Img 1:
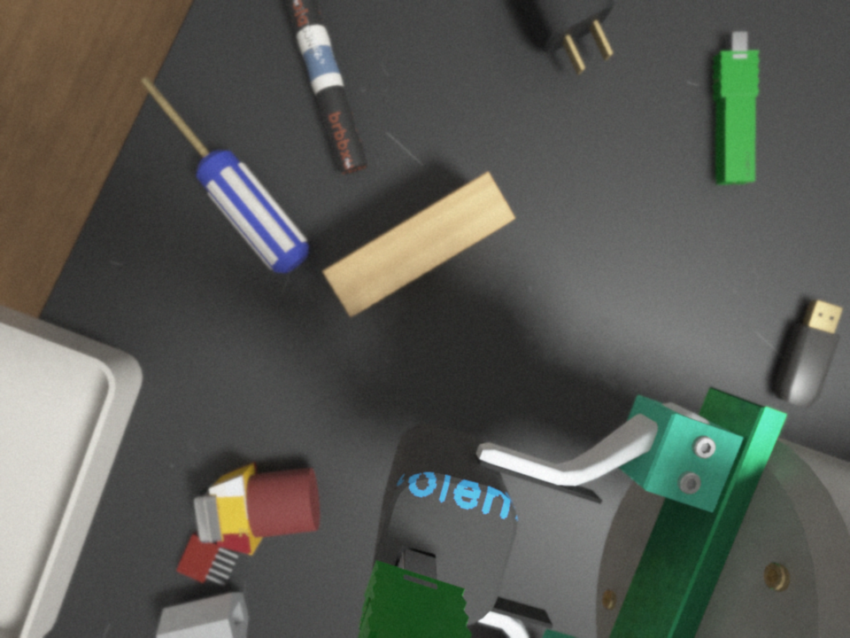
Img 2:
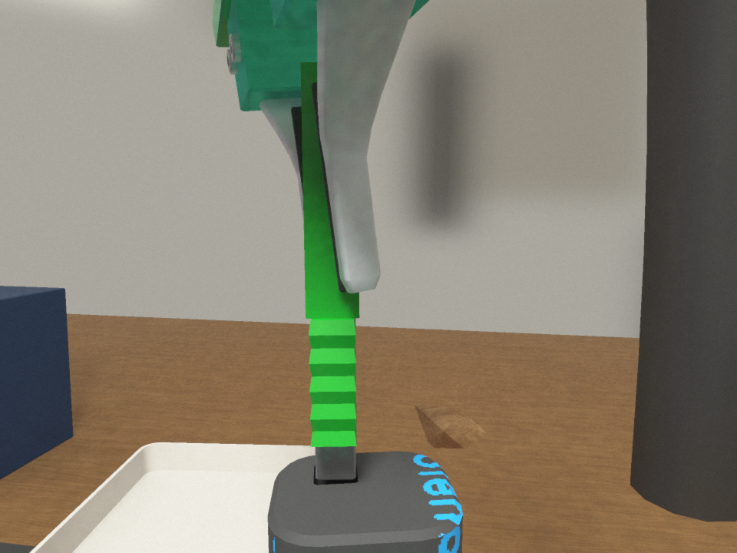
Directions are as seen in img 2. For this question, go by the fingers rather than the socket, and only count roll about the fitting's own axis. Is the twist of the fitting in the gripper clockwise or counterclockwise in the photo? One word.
clockwise

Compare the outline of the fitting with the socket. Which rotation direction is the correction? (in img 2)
Counterclockwise

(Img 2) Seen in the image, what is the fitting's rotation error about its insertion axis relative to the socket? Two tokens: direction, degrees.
clockwise 3
